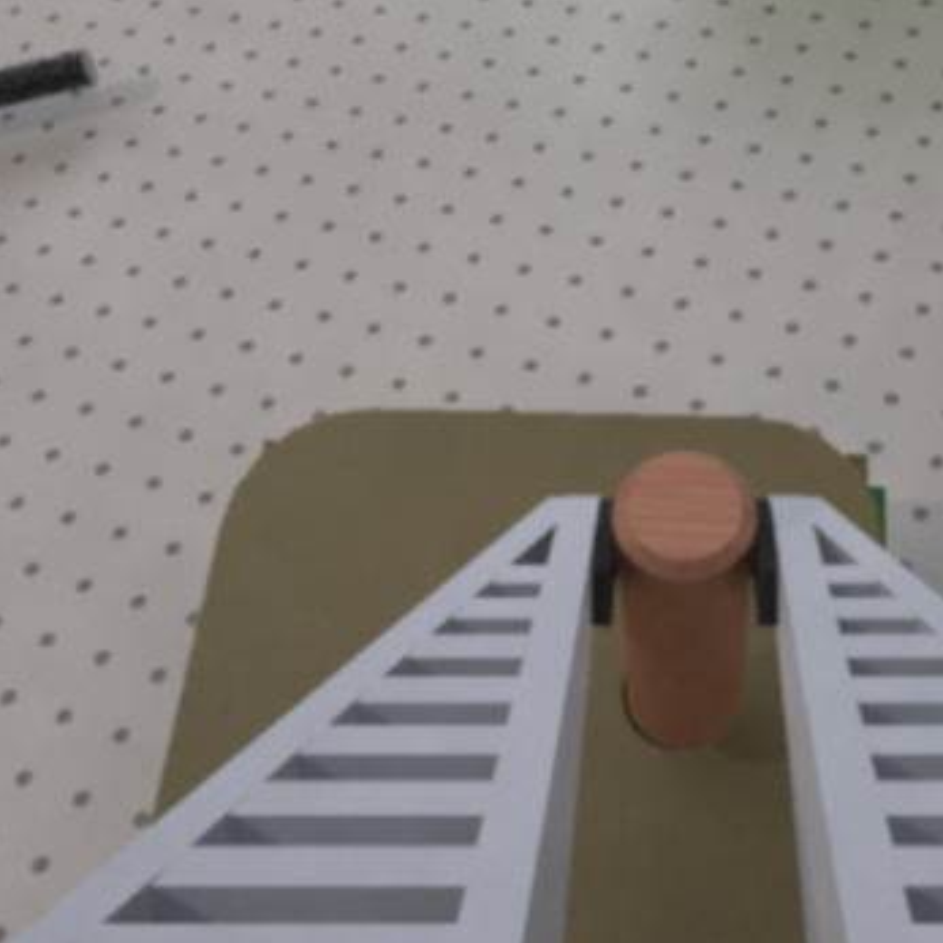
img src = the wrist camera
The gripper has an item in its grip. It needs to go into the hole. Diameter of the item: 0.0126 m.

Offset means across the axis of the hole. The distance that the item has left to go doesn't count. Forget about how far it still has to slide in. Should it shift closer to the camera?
No
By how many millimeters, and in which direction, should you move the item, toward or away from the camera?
3.4 mm away from the camera
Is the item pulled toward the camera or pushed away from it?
pulled
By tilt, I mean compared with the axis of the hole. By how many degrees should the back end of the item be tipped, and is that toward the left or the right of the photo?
7°, toward the left.
